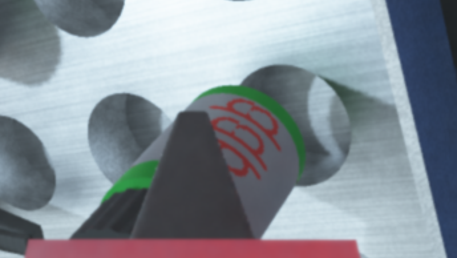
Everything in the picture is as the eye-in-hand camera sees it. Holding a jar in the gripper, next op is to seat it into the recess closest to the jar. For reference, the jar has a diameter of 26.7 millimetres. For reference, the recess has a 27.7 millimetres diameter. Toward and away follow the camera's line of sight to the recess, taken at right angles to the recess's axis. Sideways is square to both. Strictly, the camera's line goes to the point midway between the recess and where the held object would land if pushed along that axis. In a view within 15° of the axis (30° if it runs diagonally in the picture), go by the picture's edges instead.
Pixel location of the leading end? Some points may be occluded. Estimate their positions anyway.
(246, 140)
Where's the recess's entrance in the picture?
(288, 127)
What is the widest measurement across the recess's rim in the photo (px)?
131 px
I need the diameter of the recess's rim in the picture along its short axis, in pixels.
110 px
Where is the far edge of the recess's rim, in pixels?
(249, 162)
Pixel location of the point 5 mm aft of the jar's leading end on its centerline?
(236, 152)
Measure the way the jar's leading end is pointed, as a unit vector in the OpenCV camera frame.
[0.43, -0.54, 0.73]
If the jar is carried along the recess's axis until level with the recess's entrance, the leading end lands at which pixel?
(268, 120)
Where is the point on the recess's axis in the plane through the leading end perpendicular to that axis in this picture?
(267, 147)
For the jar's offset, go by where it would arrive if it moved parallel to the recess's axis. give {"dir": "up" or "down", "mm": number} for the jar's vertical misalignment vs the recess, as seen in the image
{"dir": "up", "mm": 3.9}
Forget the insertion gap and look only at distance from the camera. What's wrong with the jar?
Too far from the camera.
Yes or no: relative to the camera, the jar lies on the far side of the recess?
Yes
